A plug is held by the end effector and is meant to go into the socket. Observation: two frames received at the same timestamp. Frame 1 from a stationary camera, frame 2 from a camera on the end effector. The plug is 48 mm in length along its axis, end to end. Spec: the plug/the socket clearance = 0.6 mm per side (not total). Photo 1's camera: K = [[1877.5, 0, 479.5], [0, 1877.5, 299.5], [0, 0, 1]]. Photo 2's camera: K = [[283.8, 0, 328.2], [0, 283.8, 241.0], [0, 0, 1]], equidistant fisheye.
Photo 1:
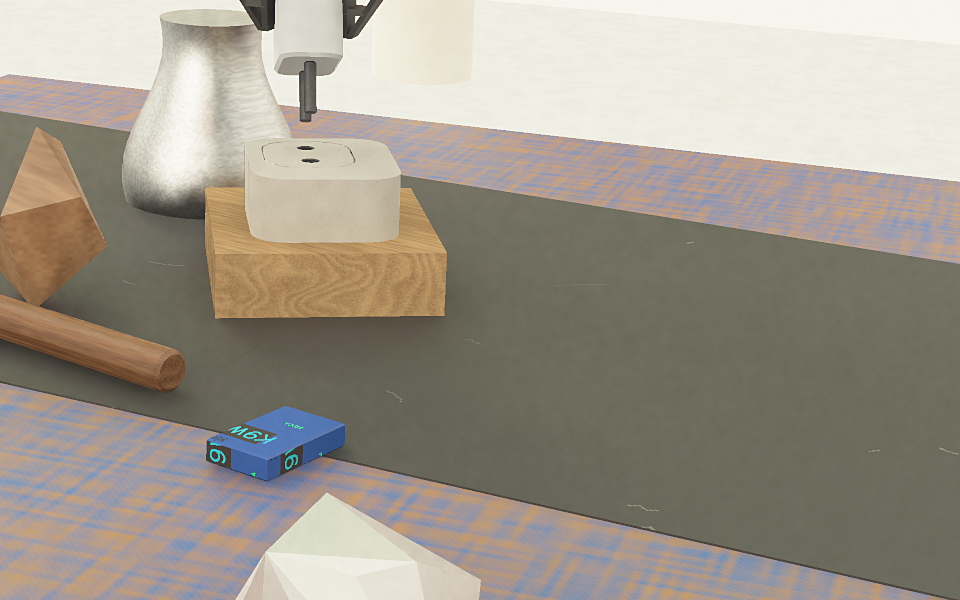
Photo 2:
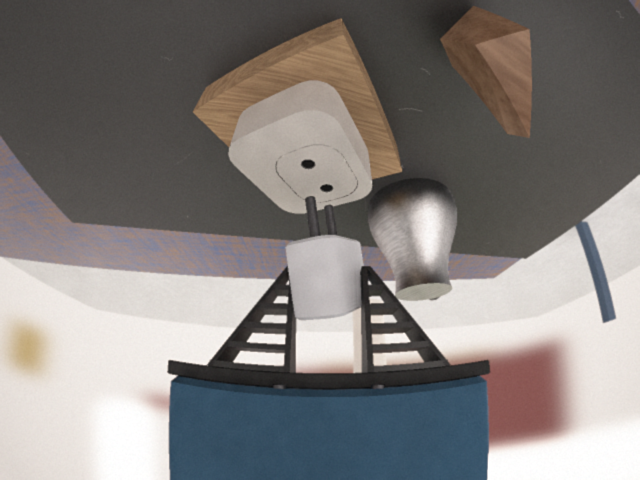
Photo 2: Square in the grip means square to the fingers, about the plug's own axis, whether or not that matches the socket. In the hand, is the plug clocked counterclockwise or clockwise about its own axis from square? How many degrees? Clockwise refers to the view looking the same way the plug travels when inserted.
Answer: counterclockwise, 24°
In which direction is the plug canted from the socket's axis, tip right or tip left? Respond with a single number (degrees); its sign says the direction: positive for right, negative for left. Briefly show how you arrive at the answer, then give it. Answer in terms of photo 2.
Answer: Tip at [319, 201]
30 mm back along its center line: [329, 269]
If it were straight, that would be at [318, 264]
The difference has a component of 11.5 px right
At about 2.45 px/mm, that's 11.5 / 2.45 = 4.7 mm
Its rear end leans asin(4.7 / 30) = 9° that way, so its tip points left
Final answer: -9
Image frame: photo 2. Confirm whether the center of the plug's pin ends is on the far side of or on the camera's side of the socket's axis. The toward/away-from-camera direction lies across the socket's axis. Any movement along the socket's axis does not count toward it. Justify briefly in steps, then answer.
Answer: Photo 2: tip at [319, 201], socket at [317, 176]
Photo 1: tip at [307, 117], socket at [308, 154]
Let g be the gap along the axis, d the offset away from photo 2's camera, and s the offset to the right in photo 2
s ≈ 1.1 mm
In photo 2 it looks 11.0 mm out along the axis: 0.76 g + 0.65 d = 11.0
In photo 1 it looks 12.8 mm out along the axis: 0.97 g + 0.21 d + 0.09 s = 12.8
Solving: g = 12.6 mm, d = 2.2 mm
Final answer: far side
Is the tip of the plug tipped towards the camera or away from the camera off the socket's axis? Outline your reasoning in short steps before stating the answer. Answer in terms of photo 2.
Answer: If it were straight, the plug would be seen about 55° from end-on
It's seen about 74° from end-on
Its rear end leans 74 - 55 = 19° away from the camera, so its tip points towards the camera
Final answer: towards
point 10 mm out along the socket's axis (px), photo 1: [308, 126]
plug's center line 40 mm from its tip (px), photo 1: [307, 5]
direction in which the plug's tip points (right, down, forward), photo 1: [0.01, 1.00, -0.06]
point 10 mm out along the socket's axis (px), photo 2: [317, 194]
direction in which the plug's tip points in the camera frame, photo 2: [-0.14, -0.98, 0.13]
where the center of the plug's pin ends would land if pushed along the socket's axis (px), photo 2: [320, 179]
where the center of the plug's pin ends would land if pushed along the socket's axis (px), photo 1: [307, 152]
